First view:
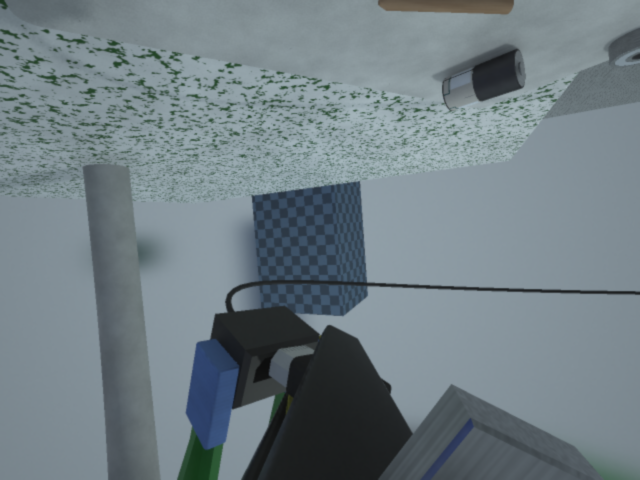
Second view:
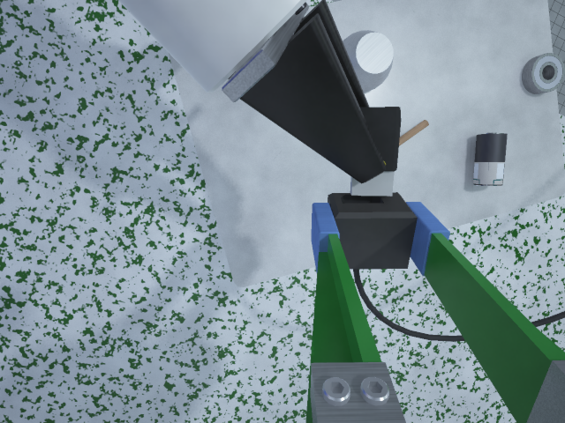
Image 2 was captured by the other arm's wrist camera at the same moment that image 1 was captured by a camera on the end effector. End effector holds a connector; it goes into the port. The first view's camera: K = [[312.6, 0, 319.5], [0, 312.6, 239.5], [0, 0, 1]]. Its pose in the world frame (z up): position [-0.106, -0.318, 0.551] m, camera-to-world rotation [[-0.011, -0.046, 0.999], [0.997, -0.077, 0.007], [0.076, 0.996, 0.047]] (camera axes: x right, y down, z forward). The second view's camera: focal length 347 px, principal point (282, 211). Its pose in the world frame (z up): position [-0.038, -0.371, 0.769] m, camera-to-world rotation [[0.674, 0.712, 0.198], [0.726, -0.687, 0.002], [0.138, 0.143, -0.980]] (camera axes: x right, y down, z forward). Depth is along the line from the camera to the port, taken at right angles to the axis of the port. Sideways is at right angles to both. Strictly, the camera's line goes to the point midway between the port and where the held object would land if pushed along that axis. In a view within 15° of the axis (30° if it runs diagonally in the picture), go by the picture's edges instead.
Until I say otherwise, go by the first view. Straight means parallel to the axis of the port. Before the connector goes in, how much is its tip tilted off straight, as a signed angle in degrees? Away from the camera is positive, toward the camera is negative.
+8°
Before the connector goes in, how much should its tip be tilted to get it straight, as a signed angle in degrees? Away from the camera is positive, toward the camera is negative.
-8°
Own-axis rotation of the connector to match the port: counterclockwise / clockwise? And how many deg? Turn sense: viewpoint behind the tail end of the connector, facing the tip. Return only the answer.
Counterclockwise, 4°
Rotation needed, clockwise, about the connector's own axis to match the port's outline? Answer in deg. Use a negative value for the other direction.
-4
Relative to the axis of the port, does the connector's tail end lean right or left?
Right
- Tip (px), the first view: (290, 358)
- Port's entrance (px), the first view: (277, 365)
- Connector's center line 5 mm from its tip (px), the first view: (297, 363)
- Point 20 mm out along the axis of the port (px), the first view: (307, 398)
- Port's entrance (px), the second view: (361, 198)
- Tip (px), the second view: (370, 194)
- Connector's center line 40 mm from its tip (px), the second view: (375, 110)
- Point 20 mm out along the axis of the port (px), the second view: (365, 159)
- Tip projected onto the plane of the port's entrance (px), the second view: (369, 196)
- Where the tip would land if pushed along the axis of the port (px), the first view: (288, 357)
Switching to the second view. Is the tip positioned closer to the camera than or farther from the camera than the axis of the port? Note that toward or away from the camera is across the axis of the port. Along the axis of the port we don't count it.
Farther
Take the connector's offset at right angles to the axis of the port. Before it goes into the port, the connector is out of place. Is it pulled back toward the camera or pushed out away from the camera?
Pushed out
